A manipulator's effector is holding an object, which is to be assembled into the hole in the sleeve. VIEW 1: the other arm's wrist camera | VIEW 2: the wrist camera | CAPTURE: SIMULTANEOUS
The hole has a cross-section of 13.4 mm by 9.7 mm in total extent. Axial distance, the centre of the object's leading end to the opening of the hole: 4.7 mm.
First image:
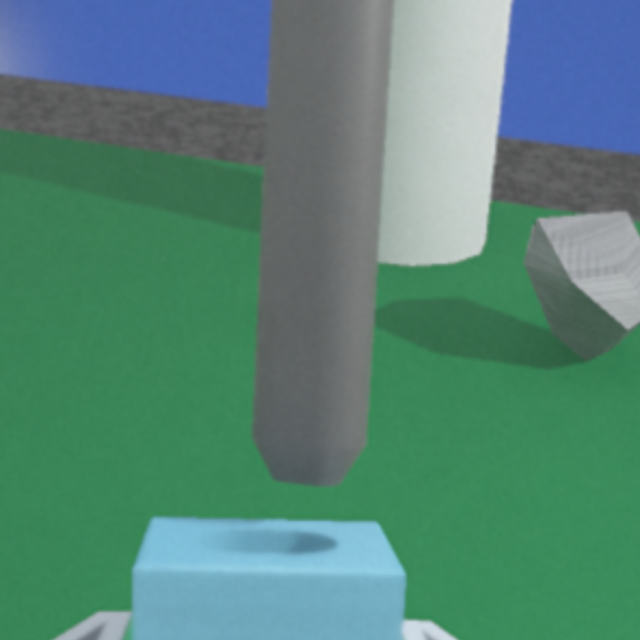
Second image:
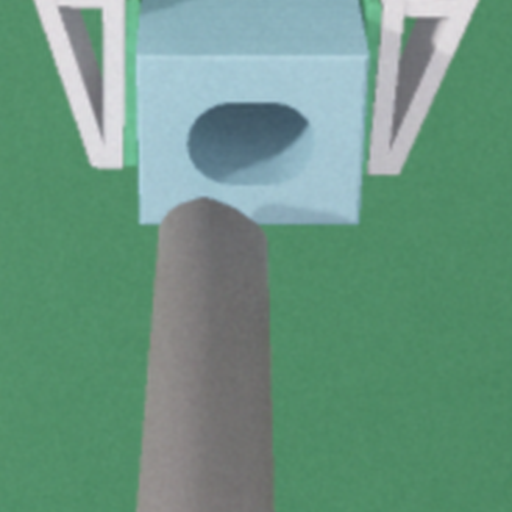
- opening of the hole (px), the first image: (267, 541)
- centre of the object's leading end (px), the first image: (306, 481)
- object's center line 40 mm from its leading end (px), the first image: (329, 56)
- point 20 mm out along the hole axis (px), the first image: (274, 327)
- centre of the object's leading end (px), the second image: (214, 220)
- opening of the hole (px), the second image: (251, 144)
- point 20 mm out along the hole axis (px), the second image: (255, 241)
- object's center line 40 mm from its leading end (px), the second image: (207, 461)
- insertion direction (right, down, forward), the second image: [0.00, -0.57, 0.82]
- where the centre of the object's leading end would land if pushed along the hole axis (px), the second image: (214, 198)
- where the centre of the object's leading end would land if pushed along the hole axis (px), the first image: (304, 527)

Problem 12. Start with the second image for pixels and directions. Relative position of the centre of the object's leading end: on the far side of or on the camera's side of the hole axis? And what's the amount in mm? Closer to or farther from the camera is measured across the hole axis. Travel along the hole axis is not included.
far side, 6 mm

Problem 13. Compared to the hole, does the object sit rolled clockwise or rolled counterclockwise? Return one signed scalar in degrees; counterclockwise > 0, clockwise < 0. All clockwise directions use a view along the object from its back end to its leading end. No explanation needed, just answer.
-25

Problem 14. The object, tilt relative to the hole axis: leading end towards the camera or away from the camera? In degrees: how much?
towards, 1°

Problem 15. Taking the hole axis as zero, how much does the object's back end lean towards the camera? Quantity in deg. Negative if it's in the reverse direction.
-1

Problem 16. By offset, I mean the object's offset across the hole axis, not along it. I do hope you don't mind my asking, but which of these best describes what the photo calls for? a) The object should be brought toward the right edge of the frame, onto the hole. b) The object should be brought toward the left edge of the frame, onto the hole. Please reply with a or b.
a

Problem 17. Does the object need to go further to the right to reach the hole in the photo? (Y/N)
Y

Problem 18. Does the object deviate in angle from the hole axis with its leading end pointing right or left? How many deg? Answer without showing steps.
right, 1°

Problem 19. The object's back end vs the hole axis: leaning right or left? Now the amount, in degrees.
left, 1°
